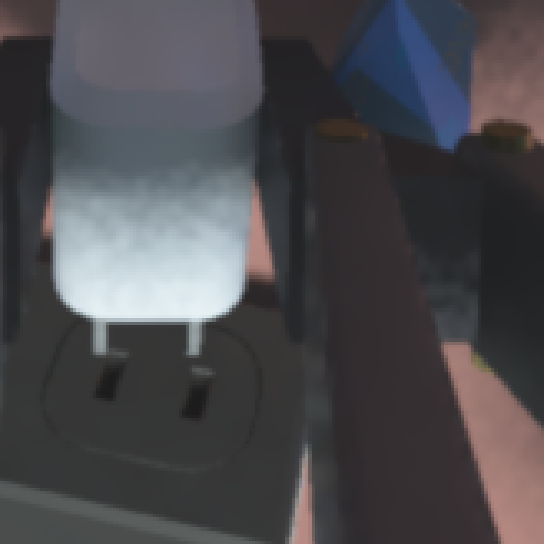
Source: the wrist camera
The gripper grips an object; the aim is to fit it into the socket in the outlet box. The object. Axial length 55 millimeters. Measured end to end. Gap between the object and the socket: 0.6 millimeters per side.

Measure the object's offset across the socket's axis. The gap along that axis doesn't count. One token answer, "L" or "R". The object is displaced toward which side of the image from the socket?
L

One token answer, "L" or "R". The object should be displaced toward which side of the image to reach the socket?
R

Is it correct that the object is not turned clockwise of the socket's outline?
Yes

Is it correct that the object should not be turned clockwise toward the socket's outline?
No

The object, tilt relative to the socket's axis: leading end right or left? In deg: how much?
Left, 1.3°

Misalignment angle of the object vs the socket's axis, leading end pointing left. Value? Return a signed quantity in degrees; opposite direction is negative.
+1.3

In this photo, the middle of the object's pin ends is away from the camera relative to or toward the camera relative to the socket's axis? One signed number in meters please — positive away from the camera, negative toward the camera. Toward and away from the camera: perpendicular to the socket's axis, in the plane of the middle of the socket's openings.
+0.0005

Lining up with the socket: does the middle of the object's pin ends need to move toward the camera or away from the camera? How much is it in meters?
Toward, 0.0005 m

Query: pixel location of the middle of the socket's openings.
(153, 384)

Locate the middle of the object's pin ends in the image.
(146, 336)

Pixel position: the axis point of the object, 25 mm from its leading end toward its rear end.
(151, 209)

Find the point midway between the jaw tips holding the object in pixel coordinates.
(154, 97)

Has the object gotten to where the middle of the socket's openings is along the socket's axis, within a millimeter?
No

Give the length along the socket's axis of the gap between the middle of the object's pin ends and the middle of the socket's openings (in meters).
0.0097 m

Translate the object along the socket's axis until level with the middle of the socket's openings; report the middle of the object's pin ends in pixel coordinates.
(146, 381)
